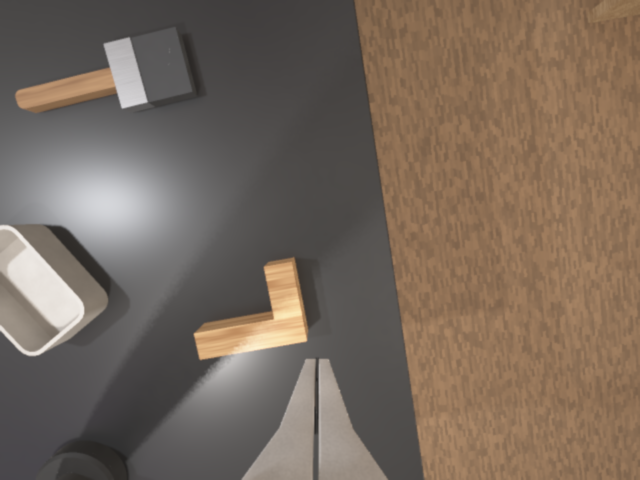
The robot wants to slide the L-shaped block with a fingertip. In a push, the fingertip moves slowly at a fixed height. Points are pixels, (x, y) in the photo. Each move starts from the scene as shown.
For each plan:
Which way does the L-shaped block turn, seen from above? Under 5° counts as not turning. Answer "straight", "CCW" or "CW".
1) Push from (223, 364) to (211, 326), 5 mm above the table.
CW
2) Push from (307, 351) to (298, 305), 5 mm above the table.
CCW
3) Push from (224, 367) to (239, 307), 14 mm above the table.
CW
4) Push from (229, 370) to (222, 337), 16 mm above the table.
CW
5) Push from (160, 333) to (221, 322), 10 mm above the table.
straight
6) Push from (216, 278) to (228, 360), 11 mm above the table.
CCW
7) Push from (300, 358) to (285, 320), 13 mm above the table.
CCW
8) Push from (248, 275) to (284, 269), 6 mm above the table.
CW
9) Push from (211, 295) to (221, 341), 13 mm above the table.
CCW
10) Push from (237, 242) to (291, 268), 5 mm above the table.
CW
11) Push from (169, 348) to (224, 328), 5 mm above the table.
straight
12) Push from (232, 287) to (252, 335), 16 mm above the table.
CCW
